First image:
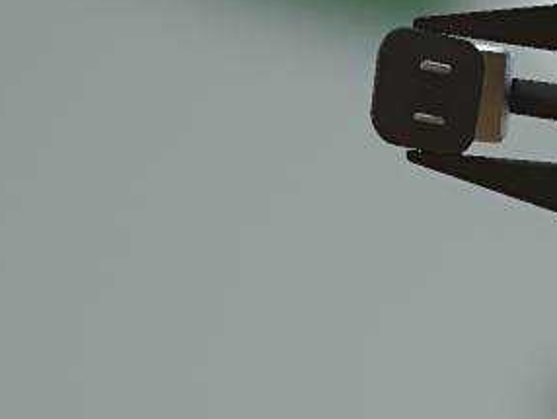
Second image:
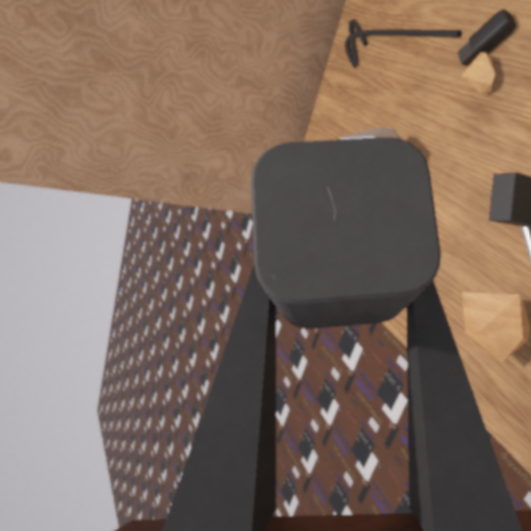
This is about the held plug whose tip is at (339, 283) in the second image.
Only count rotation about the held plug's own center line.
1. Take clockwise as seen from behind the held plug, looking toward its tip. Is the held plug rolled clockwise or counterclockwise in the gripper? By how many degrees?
counterclockwise, 4°
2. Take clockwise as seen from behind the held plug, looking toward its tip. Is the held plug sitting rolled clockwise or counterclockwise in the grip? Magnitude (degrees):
counterclockwise, 4°
